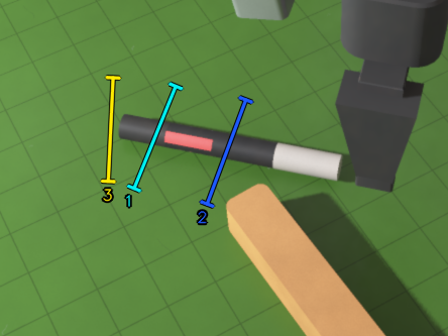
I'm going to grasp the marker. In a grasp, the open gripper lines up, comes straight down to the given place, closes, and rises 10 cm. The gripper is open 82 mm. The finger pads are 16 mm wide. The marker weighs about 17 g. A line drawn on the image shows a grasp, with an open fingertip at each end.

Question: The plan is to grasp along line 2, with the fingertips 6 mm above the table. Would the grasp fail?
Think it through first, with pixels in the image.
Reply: Open fingertips: (207, 204) and (245, 99)
Way in: clear.
The fingers overlap it by 10 mm from their tips.
Width at the pads: 15 mm
Once gripped, the pads press on it head-on.
Weight: about 17 g
Center of mass: (229, 146), 2 mm horizontally from the middle of where it's gripped
The pads can hold that.
Answer: No
